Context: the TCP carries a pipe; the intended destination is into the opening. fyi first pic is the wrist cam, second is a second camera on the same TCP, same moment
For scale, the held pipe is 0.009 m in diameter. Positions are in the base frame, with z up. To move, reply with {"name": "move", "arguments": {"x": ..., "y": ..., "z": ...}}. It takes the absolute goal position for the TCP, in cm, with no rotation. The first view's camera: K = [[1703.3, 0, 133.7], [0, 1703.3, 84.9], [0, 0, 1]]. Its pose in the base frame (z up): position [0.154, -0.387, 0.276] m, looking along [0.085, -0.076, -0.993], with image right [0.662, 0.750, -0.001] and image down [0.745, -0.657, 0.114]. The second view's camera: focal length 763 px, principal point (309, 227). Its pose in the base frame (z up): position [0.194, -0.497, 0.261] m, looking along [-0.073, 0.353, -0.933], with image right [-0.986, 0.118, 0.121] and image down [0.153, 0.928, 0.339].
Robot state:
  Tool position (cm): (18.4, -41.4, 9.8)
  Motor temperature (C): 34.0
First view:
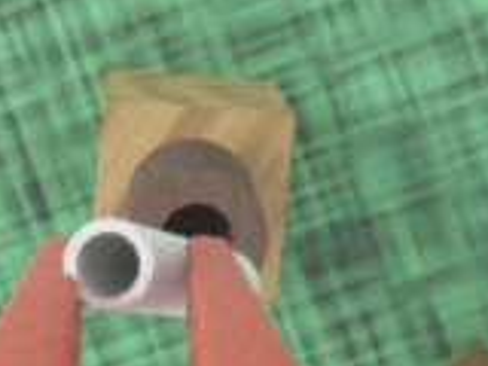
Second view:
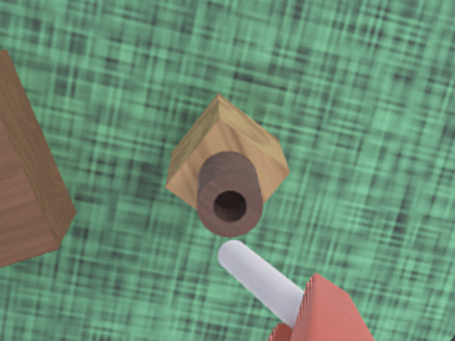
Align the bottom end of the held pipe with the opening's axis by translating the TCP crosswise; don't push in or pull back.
{"name": "move", "arguments": {"x": 18.3, "y": -41.7, "z": 9.8}}
